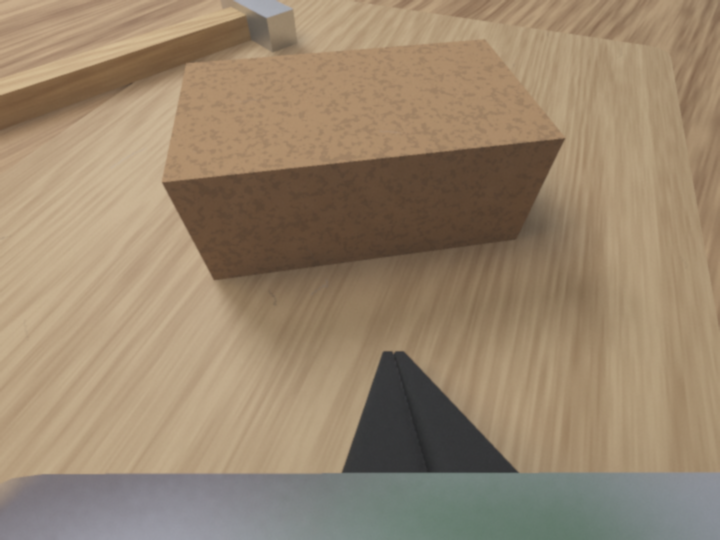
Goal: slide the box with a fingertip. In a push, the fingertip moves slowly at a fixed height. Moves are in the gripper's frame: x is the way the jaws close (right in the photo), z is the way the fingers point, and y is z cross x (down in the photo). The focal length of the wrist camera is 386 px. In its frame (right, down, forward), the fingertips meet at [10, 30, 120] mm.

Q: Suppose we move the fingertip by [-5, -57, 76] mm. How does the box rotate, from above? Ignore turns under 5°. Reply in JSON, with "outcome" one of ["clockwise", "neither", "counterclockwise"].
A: {"outcome": "counterclockwise"}
